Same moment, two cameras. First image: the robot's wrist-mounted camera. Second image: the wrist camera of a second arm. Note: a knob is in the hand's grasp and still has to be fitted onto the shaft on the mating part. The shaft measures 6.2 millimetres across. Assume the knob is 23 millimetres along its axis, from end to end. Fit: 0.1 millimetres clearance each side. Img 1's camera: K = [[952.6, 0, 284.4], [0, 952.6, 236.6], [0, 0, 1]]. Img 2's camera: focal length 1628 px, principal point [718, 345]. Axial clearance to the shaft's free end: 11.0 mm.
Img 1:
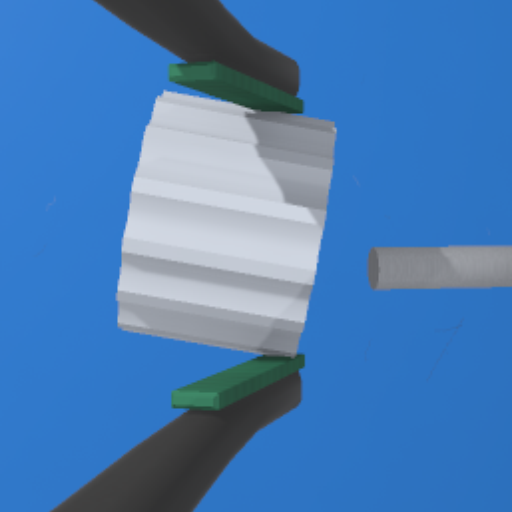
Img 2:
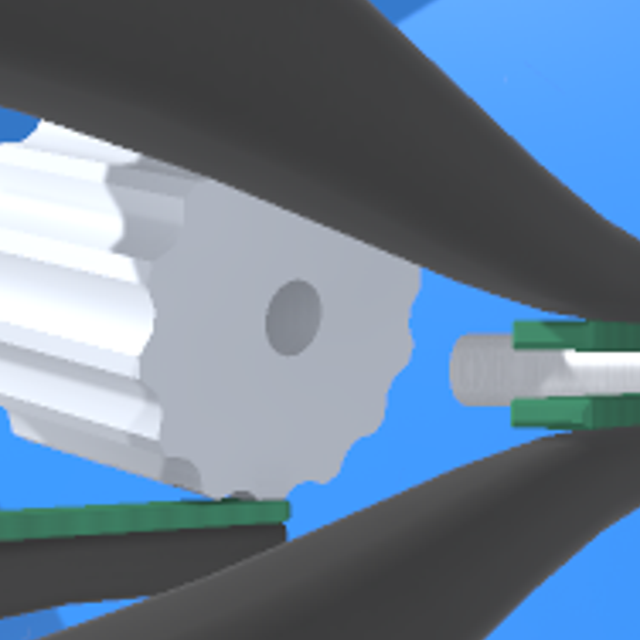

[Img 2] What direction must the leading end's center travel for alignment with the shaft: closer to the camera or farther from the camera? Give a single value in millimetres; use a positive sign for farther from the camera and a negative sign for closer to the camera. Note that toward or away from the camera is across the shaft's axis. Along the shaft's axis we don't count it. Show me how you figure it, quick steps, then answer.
Img 2: leading end at [294, 318], shaft at [467, 370]
Img 1: leading end at [312, 241], shaft at [373, 268]
Let g be the gap along the axis, d the offset away from img 2's camera, and s the offset downward in img 2
s ≈ -4.3 mm
In img 2 it looks 14.2 mm out along the axis: 0.88 g - 0.47 d - 0.01 s = 14.2
In img 1 it looks 8.0 mm out along the axis: 0.96 g + 0.27 d + 0.02 s = 8.0
Solving: g = 11.1 mm, d = -9.4 mm
Final answer: +9.4
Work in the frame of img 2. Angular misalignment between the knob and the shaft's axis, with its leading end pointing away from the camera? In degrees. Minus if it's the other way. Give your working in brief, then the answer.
Leading end at [294, 318]
20 mm back along its center line: [126, 278]
If it were straight, that would be at [96, 318]
The difference has a component of 23.9 px farther from the camera
At about 7.83 px/mm, that's 23.9 / 7.83 = 3.1 mm
Its rear end leans asin(3.1 / 20) = 9° that way, so its leading end points closer to the camera
Final answer: -9
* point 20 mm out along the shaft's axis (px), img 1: [236, 270]
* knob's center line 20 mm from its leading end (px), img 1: [165, 214]
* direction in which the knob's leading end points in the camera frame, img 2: [0.86, 0.18, -0.47]
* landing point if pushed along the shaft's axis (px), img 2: [411, 317]
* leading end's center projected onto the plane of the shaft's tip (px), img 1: [392, 240]
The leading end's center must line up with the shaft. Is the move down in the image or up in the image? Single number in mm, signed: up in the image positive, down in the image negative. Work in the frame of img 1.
-3.9
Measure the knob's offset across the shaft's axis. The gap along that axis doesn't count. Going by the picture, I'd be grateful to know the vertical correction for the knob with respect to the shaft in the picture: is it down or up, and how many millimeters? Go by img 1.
Down, 3.9 mm
